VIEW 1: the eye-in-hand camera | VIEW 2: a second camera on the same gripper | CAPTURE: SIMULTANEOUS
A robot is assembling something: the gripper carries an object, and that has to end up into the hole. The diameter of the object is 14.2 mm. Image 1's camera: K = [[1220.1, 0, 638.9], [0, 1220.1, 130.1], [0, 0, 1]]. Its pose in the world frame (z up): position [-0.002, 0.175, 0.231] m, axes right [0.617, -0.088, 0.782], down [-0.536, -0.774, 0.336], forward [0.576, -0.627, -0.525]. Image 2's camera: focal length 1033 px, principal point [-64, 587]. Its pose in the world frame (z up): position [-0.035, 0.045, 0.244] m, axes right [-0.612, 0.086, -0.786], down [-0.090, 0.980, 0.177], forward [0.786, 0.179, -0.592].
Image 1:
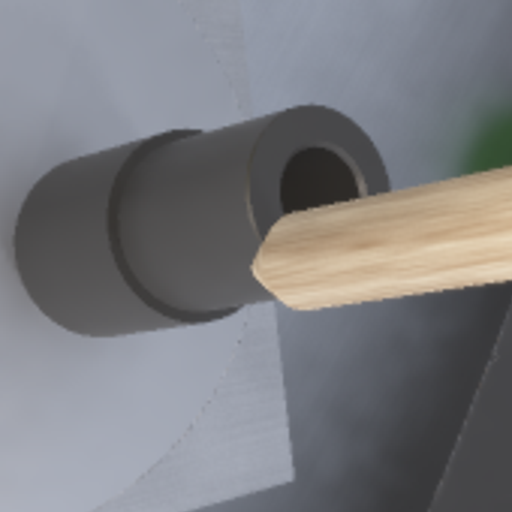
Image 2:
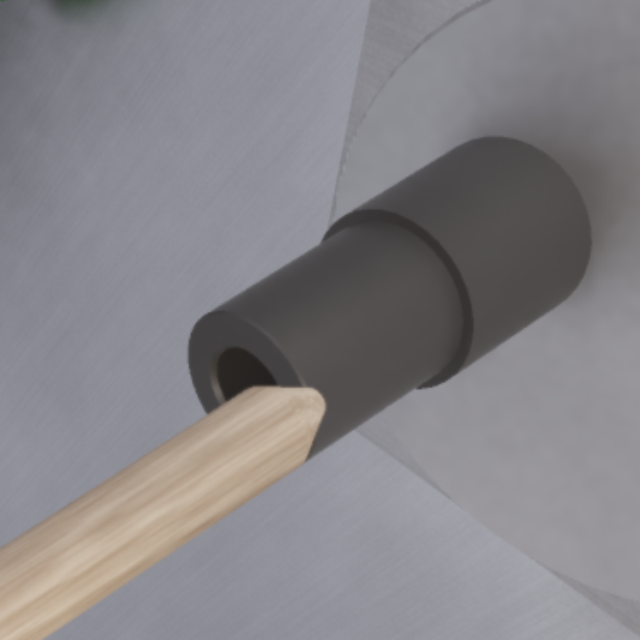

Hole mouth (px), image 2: [246, 393]
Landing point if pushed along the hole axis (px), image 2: [320, 396]
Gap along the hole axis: 1 mm
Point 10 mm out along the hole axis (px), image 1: [368, 186]

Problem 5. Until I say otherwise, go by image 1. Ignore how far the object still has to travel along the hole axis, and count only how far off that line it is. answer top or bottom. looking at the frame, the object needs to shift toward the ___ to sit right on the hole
top
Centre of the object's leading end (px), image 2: [314, 401]
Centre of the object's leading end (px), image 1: [264, 267]
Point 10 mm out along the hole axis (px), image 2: [201, 422]

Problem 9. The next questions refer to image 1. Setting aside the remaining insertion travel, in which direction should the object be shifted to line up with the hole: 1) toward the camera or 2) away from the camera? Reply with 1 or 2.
2

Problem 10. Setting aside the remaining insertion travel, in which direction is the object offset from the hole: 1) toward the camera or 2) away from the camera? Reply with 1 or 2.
1
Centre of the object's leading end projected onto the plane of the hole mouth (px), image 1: [258, 269]
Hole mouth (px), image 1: [325, 196]
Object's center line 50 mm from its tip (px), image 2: [54, 571]
